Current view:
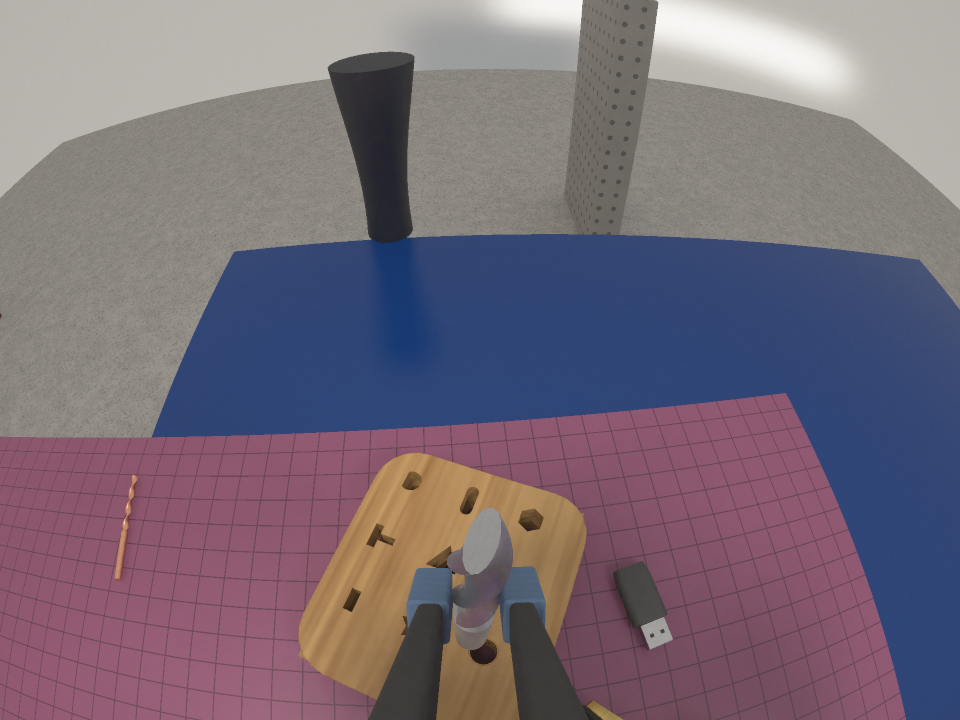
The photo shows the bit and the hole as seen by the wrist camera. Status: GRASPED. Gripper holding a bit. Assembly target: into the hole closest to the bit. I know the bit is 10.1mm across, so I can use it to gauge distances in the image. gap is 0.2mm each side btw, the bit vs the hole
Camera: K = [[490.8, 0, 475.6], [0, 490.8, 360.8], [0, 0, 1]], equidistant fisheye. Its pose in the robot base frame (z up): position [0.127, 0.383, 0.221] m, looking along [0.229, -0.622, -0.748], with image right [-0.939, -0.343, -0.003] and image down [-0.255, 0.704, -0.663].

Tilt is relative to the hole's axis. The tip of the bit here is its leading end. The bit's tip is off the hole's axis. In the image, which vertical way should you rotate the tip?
Down
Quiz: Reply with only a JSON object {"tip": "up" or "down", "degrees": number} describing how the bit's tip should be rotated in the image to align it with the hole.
{"tip": "down", "degrees": 2}
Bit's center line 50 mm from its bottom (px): (474, 608)
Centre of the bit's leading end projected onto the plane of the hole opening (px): (472, 648)
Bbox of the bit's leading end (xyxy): [458, 623, 483, 647]
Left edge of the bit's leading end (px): (458, 635)
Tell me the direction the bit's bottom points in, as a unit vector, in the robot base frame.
[0.04, -0.03, -1.00]
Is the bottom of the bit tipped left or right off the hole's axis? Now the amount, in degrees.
Left, 2 degrees
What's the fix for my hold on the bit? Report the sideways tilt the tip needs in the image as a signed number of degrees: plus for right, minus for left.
2°
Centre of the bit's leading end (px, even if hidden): (470, 635)
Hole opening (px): (483, 651)
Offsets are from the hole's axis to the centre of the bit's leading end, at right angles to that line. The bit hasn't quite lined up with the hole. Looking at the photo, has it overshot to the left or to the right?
It has overshot to the left.
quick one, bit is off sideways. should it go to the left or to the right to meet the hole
to the right
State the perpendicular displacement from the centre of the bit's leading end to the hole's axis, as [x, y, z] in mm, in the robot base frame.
[-4.5, -0.4, 0.0]
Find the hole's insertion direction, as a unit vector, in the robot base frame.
[0.00, 0.00, -1.00]
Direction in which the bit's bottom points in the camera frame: [-0.02, 0.63, 0.77]
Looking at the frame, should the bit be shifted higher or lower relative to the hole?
Lower
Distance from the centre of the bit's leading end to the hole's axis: 4.5 mm
